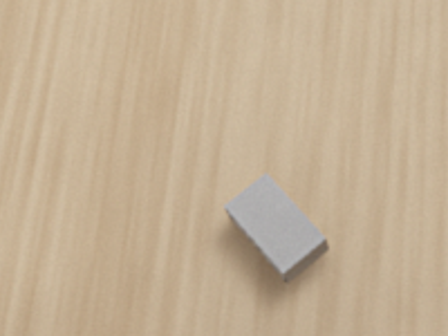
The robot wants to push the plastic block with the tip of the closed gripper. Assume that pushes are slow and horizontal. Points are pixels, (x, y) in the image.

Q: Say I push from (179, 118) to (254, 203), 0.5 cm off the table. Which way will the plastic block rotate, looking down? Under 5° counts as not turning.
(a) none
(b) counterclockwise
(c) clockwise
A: a
